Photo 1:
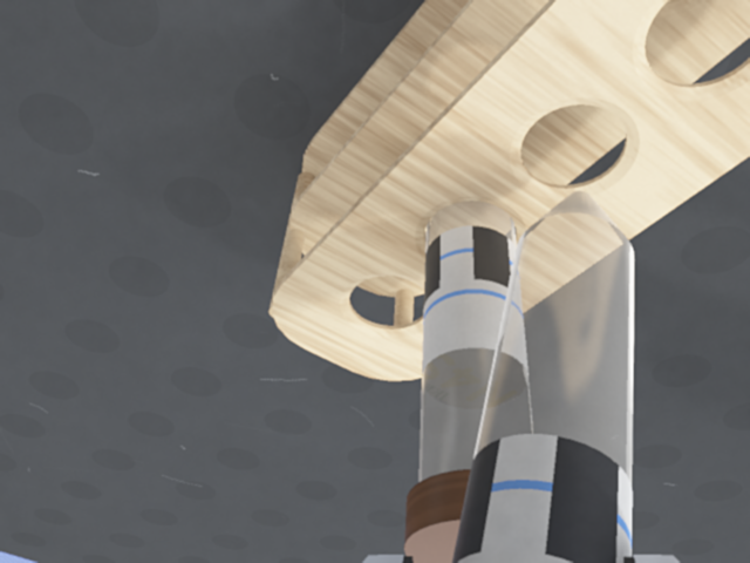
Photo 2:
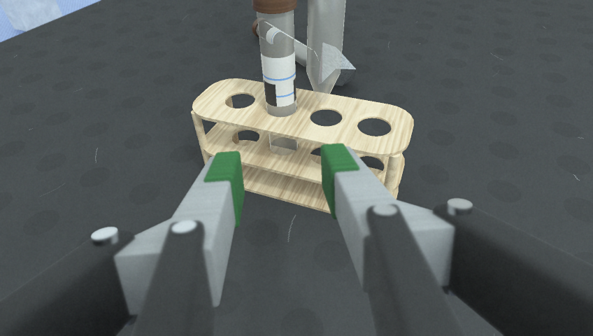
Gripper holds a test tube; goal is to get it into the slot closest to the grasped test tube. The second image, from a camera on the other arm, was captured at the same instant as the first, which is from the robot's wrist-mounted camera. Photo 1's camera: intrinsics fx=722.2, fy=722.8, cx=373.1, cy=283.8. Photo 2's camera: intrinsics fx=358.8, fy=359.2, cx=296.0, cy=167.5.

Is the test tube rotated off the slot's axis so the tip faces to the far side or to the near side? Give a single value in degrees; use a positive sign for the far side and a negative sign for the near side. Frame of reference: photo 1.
9
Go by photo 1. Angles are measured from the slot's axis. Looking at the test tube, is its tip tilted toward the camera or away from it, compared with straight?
away
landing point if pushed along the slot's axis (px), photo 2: [321, 116]
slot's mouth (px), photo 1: [573, 152]
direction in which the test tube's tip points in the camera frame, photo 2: [-0.01, 0.87, 0.50]
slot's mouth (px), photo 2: [326, 115]
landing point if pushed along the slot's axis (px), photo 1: [572, 165]
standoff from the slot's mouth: 10.0 mm
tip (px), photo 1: [579, 201]
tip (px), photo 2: [321, 101]
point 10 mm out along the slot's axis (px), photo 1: [580, 188]
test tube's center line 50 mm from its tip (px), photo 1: [554, 434]
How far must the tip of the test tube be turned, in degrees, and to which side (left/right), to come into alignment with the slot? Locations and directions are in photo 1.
9 degrees, left
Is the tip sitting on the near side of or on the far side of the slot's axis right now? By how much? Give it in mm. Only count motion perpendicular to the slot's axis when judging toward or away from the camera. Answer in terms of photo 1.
far side, 2.8 mm
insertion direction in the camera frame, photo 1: [0.07, -0.74, 0.67]
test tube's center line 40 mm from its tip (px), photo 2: [325, 22]
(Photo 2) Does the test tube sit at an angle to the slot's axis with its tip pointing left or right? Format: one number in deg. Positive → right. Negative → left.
-1
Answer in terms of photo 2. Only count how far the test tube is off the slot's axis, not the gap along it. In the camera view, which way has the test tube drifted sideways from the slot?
To the left
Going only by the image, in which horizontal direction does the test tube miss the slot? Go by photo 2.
Leftward
